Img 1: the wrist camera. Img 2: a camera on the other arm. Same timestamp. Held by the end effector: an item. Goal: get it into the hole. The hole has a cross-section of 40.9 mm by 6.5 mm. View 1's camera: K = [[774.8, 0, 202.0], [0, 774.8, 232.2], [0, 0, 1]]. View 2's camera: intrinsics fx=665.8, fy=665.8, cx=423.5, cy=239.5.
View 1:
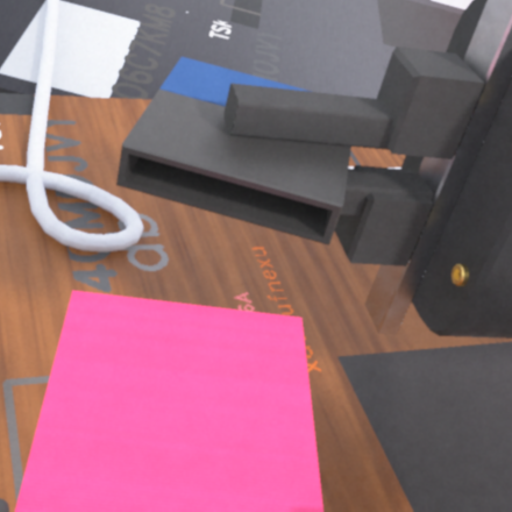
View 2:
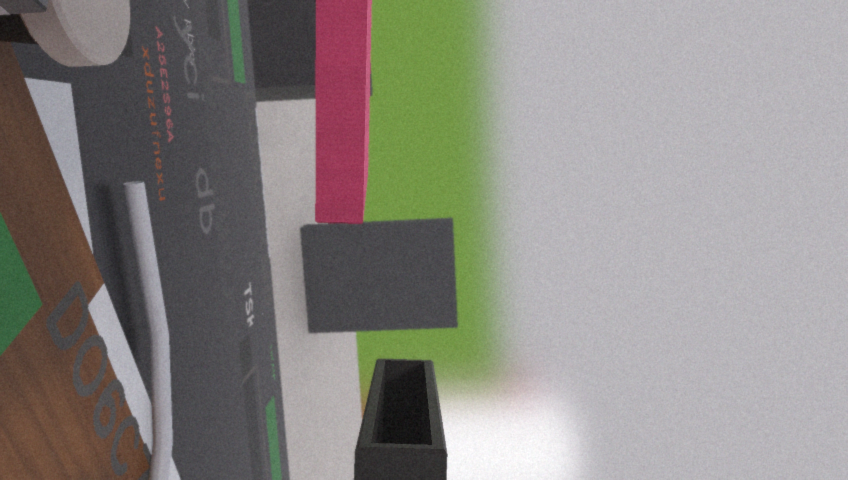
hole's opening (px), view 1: (226, 195)
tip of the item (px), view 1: (186, 314)
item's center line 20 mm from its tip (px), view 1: (180, 401)
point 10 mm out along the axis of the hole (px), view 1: (215, 222)
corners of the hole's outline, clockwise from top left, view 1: (128, 153), (332, 210), (323, 237), (124, 181)
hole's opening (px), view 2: (403, 393)
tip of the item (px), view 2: (347, 194)
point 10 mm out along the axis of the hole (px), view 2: (406, 320)
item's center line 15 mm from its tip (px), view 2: (348, 80)
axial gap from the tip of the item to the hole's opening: 27 mm
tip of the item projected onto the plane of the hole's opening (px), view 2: (340, 391)
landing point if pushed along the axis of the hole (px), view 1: (217, 231)

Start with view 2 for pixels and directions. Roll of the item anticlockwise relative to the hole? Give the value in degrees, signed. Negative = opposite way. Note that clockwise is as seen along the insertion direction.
3

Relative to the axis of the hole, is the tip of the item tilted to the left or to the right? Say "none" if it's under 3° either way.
none

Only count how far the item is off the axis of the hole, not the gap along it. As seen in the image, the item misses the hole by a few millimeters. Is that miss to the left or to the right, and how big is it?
To the left, 9 mm

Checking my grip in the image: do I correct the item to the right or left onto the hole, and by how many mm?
Right, 9 mm

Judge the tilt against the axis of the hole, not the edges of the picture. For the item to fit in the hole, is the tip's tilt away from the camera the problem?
Yes
